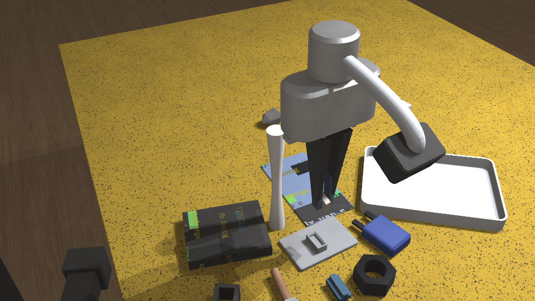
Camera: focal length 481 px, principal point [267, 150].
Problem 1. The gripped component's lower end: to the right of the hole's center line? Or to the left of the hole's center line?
Right

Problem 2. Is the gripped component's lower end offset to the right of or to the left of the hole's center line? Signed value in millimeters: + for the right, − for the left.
4

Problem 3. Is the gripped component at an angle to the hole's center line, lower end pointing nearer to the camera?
No

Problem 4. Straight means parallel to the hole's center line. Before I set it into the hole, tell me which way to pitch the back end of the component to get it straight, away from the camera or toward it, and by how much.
Away from the camera by 17°

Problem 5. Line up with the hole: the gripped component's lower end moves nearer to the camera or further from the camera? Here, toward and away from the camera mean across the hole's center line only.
Nearer

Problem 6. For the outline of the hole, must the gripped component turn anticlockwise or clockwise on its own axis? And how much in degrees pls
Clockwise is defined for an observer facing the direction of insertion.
0°

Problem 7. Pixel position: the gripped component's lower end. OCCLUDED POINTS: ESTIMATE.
[321, 207]

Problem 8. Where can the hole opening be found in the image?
[316, 239]

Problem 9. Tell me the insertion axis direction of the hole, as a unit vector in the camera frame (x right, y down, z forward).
[0.02, 0.79, 0.61]

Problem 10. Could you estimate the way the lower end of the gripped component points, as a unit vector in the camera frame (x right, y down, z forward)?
[0.01, 0.57, 0.82]

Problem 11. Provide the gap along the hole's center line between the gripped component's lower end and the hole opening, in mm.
46 mm

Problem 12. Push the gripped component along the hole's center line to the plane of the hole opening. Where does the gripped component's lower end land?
[319, 235]

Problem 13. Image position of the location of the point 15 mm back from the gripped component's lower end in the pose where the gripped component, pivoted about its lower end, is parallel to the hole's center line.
[322, 197]
